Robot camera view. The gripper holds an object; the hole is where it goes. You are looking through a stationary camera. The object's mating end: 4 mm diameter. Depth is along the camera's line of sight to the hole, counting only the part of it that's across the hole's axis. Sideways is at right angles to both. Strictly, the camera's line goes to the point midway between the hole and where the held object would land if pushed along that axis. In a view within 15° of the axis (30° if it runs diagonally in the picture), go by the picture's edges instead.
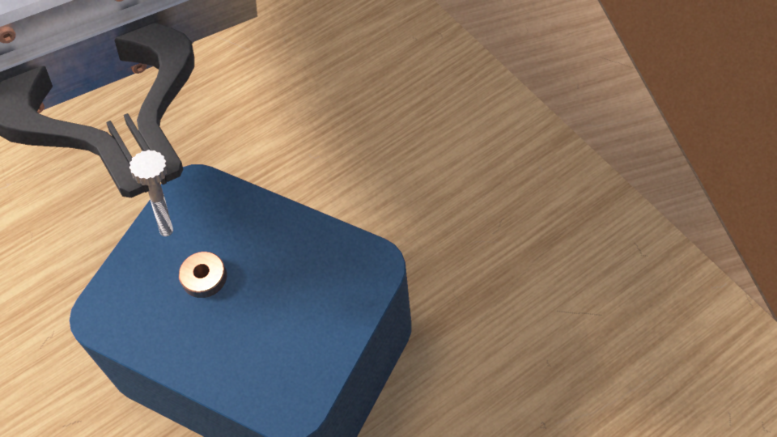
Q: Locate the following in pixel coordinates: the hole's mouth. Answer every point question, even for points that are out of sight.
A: (201, 271)
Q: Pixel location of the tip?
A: (166, 231)
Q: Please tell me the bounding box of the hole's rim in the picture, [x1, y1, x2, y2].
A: [192, 263, 209, 278]
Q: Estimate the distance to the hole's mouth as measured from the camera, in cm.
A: 31.7 cm
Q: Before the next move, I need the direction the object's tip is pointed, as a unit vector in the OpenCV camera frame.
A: [-0.03, 0.57, 0.82]
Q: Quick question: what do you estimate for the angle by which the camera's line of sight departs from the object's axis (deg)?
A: 34.6°
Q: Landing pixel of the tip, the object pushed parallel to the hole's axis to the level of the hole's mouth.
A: (190, 276)
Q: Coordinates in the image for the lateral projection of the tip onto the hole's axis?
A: (178, 225)
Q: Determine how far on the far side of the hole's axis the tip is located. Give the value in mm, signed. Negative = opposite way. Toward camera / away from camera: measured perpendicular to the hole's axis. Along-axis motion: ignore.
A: -0.1
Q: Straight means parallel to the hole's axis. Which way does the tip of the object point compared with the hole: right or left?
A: Left
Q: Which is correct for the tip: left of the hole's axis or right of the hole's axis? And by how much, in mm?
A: left, 3.9 mm
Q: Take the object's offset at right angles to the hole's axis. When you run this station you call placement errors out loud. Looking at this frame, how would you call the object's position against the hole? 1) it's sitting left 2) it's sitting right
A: 1
